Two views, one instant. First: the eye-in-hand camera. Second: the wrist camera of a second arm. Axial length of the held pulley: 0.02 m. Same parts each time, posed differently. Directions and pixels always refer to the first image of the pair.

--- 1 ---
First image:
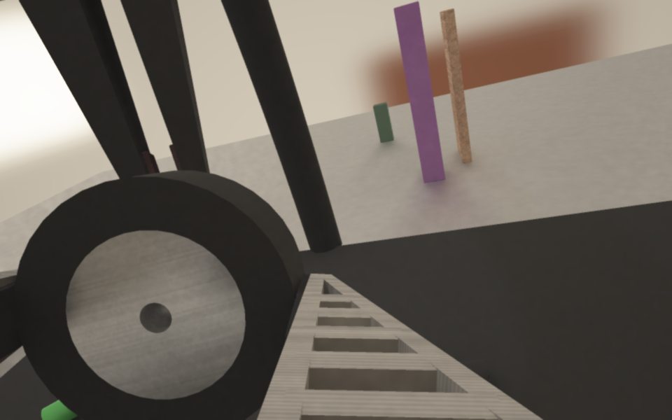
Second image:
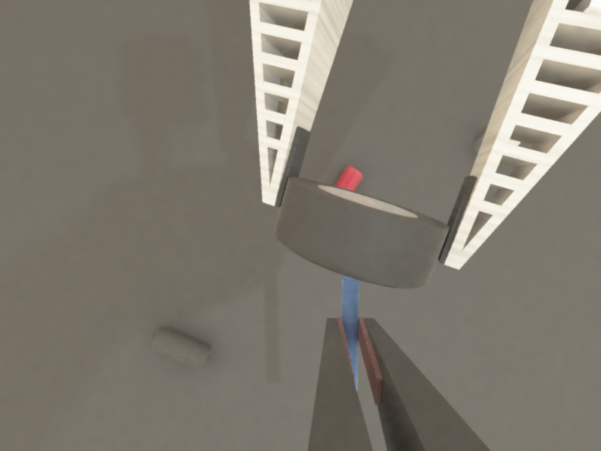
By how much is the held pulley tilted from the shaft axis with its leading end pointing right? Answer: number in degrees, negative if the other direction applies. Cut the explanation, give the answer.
17

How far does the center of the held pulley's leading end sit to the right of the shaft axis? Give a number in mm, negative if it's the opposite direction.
0.9
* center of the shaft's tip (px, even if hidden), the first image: (192, 269)
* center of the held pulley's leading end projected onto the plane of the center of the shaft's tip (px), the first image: (194, 272)

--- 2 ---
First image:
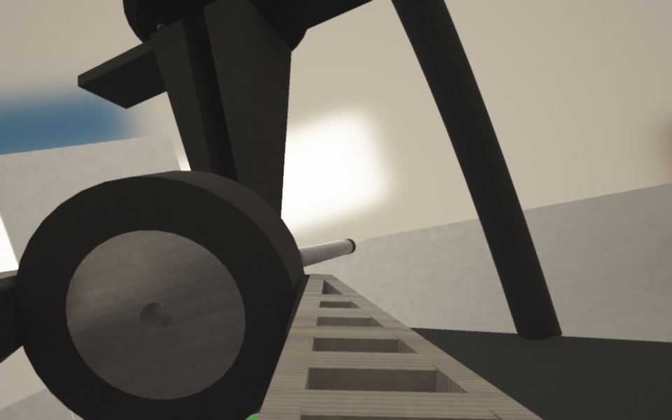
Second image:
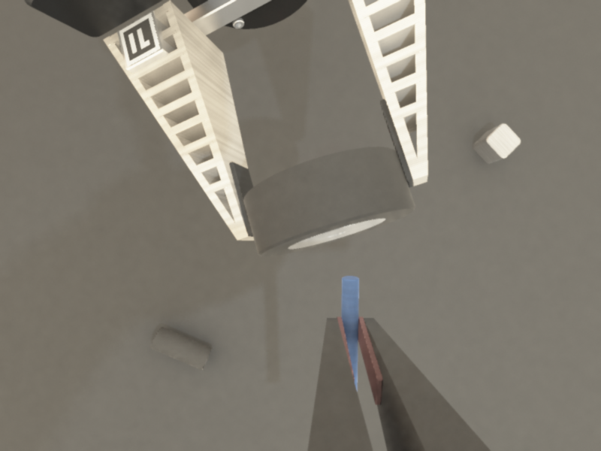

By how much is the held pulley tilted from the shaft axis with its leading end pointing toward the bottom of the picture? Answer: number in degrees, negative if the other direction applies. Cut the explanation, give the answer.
-15

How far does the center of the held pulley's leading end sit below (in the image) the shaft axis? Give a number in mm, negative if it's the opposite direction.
-0.2
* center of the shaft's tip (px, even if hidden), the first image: (215, 278)
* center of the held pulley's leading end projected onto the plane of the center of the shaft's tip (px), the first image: (230, 274)

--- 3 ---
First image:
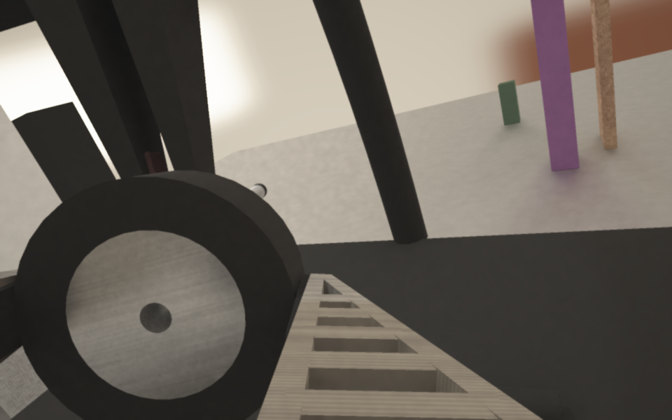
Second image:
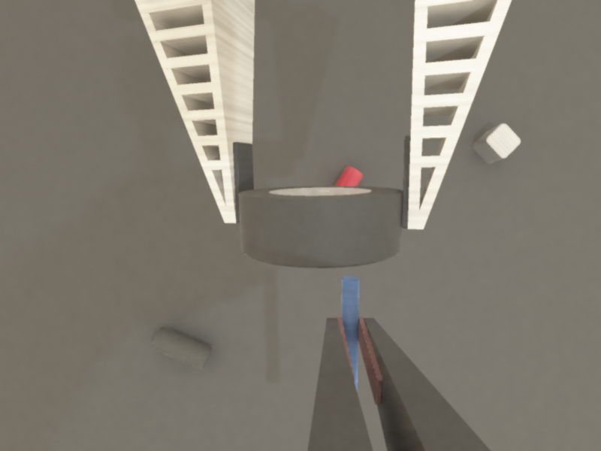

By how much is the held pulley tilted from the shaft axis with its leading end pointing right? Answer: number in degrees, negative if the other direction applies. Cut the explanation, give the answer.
0

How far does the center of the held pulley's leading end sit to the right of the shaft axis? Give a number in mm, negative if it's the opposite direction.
10.8
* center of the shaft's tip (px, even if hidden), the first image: (168, 269)
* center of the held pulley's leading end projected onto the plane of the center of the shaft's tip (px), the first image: (207, 267)

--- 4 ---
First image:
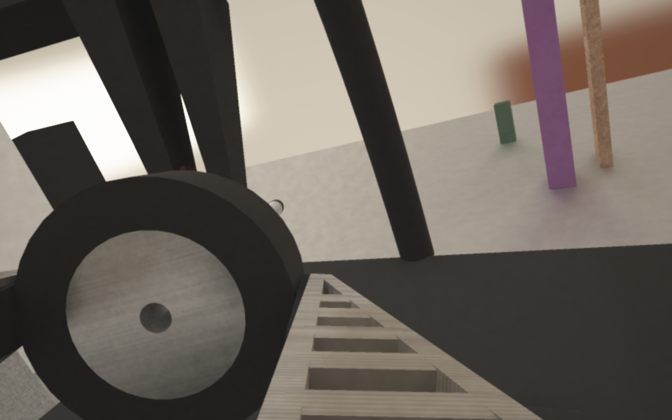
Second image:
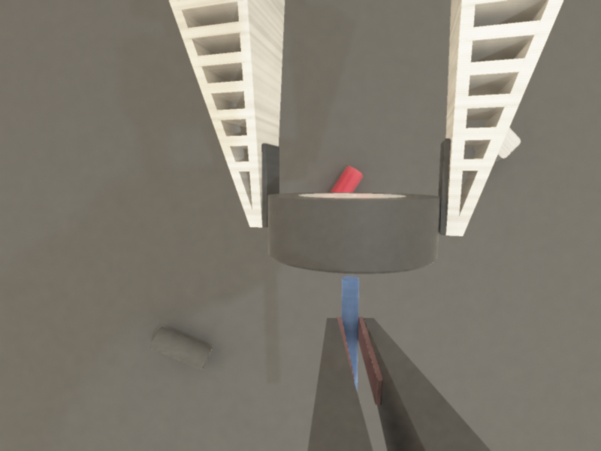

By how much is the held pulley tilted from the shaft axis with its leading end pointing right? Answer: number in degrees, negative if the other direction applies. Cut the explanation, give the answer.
0

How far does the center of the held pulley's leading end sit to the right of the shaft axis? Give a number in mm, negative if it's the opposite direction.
-0.1
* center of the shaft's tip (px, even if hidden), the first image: (206, 283)
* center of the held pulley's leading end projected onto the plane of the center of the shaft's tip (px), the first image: (205, 270)
